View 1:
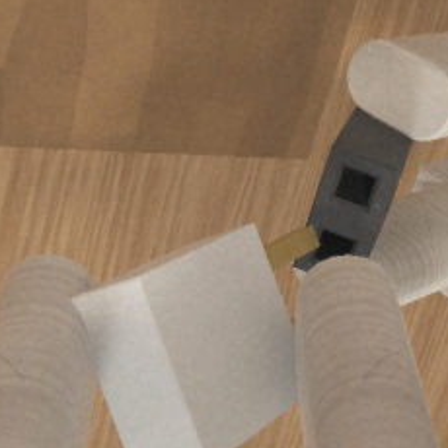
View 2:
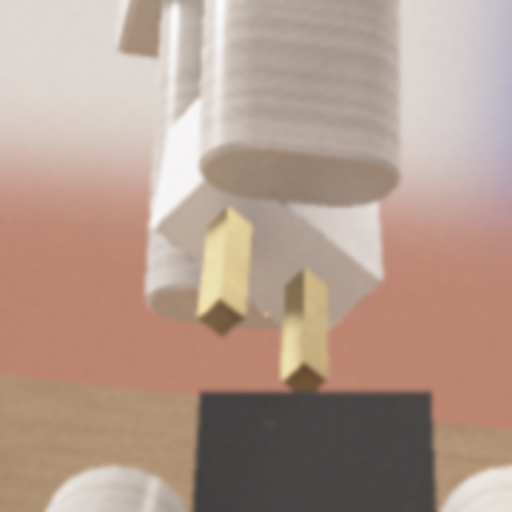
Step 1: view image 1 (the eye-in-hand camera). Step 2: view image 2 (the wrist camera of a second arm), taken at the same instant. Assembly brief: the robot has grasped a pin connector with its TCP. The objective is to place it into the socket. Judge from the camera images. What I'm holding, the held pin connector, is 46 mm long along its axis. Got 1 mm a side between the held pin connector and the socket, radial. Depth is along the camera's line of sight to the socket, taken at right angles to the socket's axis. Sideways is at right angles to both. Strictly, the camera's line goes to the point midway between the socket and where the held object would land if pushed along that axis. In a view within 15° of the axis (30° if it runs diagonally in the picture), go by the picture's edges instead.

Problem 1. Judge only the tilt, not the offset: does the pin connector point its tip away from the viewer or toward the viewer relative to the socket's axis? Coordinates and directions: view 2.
Toward
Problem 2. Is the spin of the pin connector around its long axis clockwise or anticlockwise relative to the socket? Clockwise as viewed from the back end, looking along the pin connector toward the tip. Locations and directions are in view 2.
Anticlockwise
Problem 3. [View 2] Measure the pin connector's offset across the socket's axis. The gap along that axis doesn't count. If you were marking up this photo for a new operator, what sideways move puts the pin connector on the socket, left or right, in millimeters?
Right, 6 mm
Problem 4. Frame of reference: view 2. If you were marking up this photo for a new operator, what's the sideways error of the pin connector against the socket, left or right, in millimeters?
Left, 6 mm
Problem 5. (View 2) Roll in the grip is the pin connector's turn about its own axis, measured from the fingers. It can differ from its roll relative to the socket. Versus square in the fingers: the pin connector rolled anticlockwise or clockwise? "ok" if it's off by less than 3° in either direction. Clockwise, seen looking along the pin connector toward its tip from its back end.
Anticlockwise
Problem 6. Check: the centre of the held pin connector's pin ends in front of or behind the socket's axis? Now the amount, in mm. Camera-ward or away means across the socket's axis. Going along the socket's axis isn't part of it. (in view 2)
0 mm
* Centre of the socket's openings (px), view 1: [343, 220]
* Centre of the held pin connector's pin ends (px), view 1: [320, 273]
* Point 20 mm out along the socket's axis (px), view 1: [318, 271]
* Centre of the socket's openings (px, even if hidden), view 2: [316, 421]
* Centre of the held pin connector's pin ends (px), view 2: [263, 349]
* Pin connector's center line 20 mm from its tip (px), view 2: [268, 256]
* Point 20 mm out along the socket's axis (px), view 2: [317, 274]
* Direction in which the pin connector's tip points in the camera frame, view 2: [0.01, 0.52, -0.85]
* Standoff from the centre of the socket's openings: 10 mm
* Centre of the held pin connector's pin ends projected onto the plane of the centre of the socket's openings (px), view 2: [260, 422]
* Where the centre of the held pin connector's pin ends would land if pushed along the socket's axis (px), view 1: [332, 249]
